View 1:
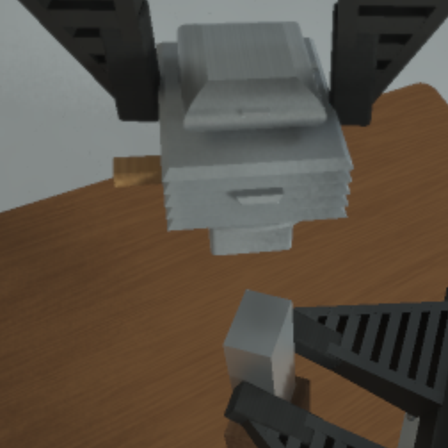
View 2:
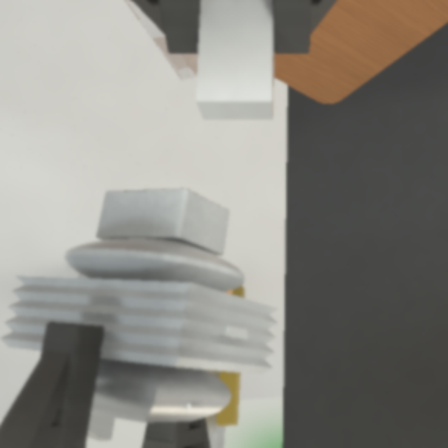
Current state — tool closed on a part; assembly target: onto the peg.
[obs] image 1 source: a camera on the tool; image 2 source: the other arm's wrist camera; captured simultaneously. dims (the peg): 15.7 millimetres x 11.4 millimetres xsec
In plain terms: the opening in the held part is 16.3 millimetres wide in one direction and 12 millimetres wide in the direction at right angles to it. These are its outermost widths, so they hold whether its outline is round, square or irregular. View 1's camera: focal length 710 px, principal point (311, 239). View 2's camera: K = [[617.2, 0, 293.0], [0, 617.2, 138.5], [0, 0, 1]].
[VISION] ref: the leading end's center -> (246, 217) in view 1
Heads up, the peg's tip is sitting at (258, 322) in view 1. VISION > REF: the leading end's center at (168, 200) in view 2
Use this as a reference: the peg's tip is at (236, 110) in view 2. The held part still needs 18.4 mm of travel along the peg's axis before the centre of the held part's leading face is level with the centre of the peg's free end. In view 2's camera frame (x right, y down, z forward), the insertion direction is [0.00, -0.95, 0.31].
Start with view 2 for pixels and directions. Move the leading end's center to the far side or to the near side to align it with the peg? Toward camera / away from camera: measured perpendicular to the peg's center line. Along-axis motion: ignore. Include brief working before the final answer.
View 2: leading end at (168, 200), peg at (236, 110)
View 1: leading end at (246, 217), peg at (258, 322)
Let g be the gap along the axis, d the offset away from view 2's camera, and s the offset to the right in view 2
s ≈ -13.6 mm
In view 2 it looks 20.0 mm out along the axis: 0.94 g + 0.35 d + 0.02 s = 20.0
In view 1 it looks 0.1 mm across the axis (right is positive): -0.84 d - 0.55 s = 0.1
Solving: g = 18.3 mm, d = 8.8 mm
Final answer: near side
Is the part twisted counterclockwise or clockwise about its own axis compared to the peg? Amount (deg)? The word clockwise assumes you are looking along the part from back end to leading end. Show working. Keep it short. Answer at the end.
Across its leading end, its midline runs from (129, 202) to (210, 199)
Matched to the peg, that would run from (119, 196) to (218, 205)
So it's rolled about 26° counterclockwise
Final answer: 26° counterclockwise
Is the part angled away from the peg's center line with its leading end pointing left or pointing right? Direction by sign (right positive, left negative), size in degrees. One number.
+6
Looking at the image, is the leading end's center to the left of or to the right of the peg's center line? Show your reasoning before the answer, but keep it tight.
Leading end at (168, 200), peg at (236, 110)
Gap along the axis ≈ 18.4 mm
Pushed straight on, it lands at (173, 121)
Its miss has a component of 61.9 px left
Scale that way ≈ 4.57 px/mm
Offset = 61.9 / 4.57 = 13.5 mm
Final answer: left
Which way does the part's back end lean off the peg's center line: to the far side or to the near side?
near side
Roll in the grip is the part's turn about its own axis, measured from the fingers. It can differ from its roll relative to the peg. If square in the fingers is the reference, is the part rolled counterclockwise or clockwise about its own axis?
counterclockwise
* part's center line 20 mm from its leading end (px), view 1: (246, 148)
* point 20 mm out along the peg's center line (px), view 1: (252, 271)
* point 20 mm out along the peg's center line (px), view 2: (233, 201)
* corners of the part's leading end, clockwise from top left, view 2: (102, 190), (186, 187), (232, 210), (153, 212)
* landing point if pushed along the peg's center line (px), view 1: (252, 266)
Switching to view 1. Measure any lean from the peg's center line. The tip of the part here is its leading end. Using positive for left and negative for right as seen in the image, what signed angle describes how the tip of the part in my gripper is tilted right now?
5°
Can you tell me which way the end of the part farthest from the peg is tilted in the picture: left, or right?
Right
